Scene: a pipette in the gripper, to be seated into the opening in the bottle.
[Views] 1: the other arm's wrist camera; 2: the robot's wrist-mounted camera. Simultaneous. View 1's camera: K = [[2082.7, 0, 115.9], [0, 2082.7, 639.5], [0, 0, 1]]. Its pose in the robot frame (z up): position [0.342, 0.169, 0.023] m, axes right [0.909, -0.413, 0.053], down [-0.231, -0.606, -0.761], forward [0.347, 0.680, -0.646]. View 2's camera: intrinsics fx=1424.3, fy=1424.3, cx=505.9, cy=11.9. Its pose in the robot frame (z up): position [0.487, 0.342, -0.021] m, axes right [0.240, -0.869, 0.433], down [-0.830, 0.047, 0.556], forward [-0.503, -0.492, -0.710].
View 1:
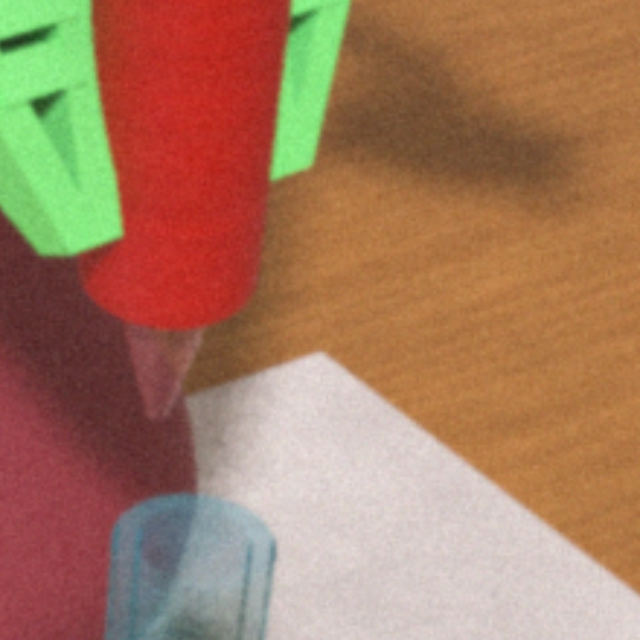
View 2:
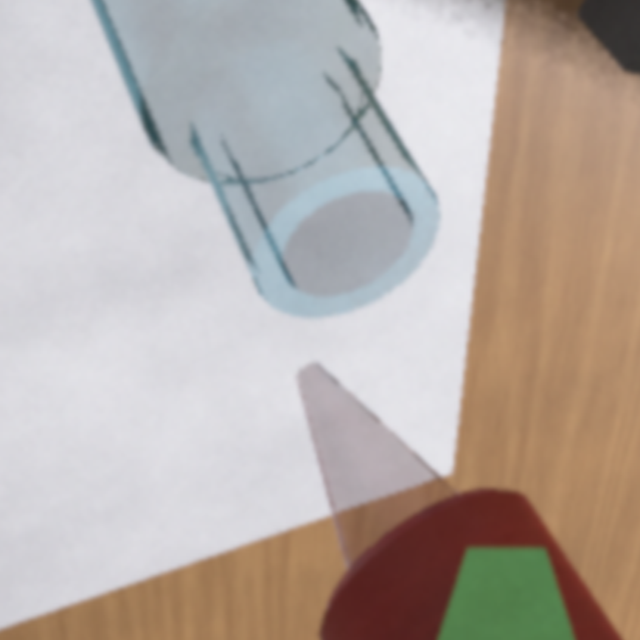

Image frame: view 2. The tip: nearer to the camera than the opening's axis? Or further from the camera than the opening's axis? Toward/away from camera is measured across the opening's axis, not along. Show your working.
View 2: tip at (308, 371), opening at (349, 244)
View 1: tip at (157, 413), opening at (194, 542)
Let g be the gap along the axis, d the offset away from view 2's camera, and s the offset to the right in view 2
s ≈ -6.5 mm
In view 2 it looks 6.3 mm out along the axis: 0.76 g + 0.65 d + 0.03 s = 6.3
In view 1 it looks 11.2 mm out along the axis: 0.79 g - 0.51 d - 0.33 s = 11.2
Solving: g = 10.2 mm, d = -1.9 mm
So: Nearer
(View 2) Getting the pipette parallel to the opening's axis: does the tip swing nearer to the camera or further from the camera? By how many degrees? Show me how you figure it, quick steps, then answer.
If it were straight, the pipette would be seen about 53° from end-on
It's seen about 60° from end-on
Its back end leans 60 - 53 = 7° further from the camera, so its tip points nearer to the camera
So: 7° further
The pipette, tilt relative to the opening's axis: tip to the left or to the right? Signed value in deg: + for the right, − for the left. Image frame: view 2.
-5
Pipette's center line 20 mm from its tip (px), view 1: (171, 236)
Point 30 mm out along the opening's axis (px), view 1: (222, 251)
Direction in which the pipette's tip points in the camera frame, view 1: [-0.04, 0.65, 0.76]
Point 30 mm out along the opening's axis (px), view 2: (524, 577)
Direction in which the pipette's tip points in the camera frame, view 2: [-0.53, -0.60, 0.59]
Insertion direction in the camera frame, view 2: [-0.43, -0.56, 0.71]
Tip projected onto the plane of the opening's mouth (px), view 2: (261, 269)
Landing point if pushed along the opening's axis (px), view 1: (149, 504)
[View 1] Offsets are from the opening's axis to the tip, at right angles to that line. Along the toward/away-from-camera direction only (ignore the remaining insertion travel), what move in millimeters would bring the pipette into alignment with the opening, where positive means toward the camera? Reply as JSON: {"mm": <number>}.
{"mm": 5.2}
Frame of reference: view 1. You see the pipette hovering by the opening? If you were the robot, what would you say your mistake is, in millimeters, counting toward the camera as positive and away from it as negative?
-5.2 mm
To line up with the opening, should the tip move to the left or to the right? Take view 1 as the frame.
Right
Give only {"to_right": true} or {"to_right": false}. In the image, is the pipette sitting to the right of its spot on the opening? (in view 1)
{"to_right": false}
